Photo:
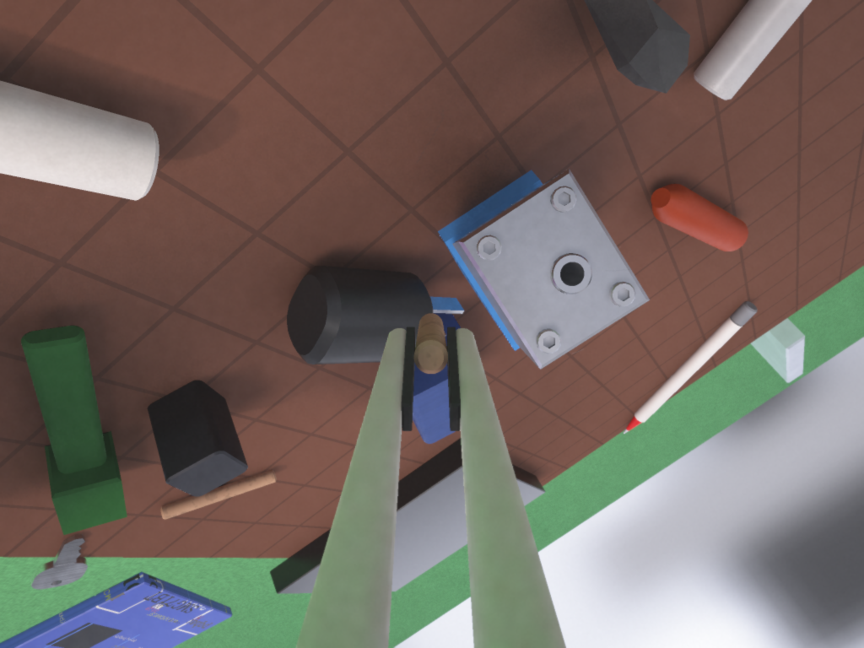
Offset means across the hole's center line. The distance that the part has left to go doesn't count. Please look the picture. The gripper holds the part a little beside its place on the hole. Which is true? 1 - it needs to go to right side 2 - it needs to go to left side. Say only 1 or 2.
1
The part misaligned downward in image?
Yes
